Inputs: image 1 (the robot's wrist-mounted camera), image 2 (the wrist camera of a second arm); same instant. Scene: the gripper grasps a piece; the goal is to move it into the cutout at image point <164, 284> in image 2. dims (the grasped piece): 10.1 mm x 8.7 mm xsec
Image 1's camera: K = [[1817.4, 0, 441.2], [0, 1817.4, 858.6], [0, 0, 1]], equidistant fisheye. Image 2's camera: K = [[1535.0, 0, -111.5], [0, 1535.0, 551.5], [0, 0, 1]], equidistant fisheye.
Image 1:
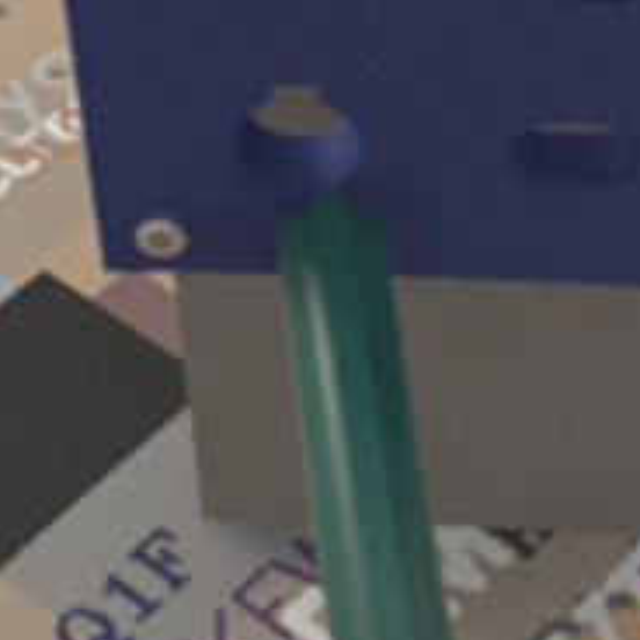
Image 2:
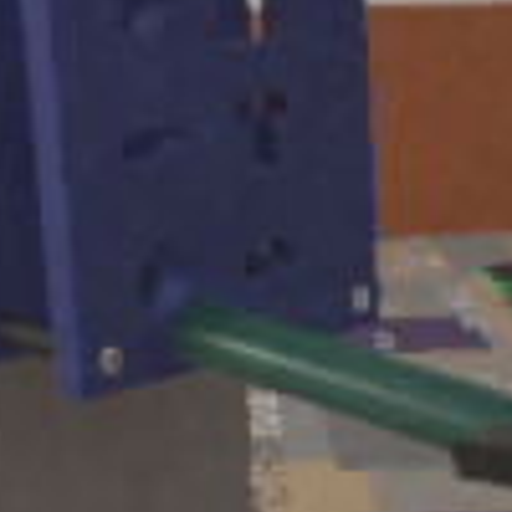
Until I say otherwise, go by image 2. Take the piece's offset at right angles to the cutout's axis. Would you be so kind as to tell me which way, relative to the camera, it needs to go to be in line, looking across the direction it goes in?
Toward the camera

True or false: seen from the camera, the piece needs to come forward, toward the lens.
True

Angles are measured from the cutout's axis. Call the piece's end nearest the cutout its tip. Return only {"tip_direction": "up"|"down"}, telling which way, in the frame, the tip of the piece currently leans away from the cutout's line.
{"tip_direction": "up"}

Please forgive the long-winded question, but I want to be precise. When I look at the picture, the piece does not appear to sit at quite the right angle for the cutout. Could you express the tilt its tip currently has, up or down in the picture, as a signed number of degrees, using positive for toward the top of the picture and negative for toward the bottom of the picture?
+2°

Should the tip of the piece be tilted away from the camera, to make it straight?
Yes

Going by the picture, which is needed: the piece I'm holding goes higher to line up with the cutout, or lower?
higher

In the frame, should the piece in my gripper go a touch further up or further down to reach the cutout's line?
up
